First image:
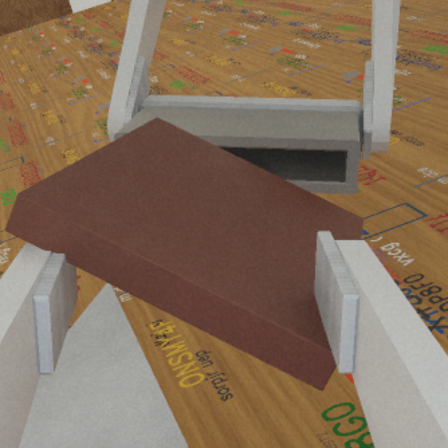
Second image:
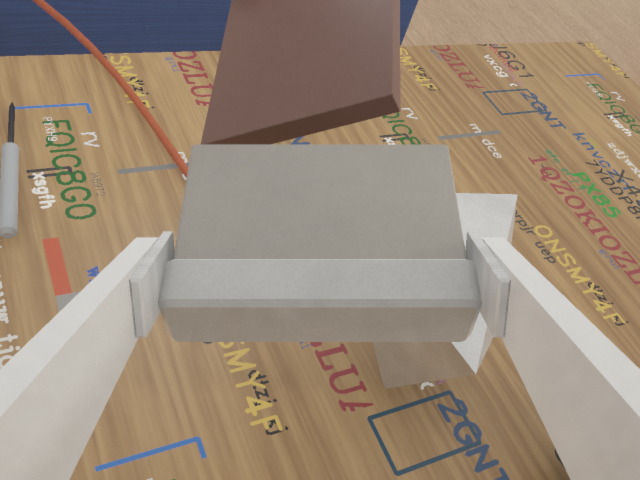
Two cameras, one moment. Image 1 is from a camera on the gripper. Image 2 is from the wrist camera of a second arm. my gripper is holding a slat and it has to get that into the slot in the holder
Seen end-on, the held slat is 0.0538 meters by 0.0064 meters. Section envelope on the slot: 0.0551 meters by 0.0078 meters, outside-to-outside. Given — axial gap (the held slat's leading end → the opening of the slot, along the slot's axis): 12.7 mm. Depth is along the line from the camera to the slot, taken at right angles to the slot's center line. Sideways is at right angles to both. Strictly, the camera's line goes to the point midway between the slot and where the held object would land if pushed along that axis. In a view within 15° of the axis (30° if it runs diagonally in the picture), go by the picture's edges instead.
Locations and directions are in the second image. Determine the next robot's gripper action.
Tilt the slat's back end 4° to the left and 4° further from the camera, pivoting on its leading end. Roll it 23° anticlockwise, as seen from its back end. Move the slat 6 mm to the right. Then guide it straight in.
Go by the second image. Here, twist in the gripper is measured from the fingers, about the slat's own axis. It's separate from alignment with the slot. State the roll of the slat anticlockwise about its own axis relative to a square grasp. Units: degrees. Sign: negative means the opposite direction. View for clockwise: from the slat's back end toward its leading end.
-24
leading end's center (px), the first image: (254, 179)
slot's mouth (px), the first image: (234, 163)
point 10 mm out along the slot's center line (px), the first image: (229, 174)
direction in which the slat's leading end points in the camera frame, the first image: [0.22, -0.30, 0.93]
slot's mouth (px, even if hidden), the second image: (319, 164)
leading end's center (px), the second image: (296, 129)
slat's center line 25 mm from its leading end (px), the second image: (303, 62)
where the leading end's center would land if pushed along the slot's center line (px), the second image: (294, 165)
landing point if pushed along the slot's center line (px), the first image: (259, 165)
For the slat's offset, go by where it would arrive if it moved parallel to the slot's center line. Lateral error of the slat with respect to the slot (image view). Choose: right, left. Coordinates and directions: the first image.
Right
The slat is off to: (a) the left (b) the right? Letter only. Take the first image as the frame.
b
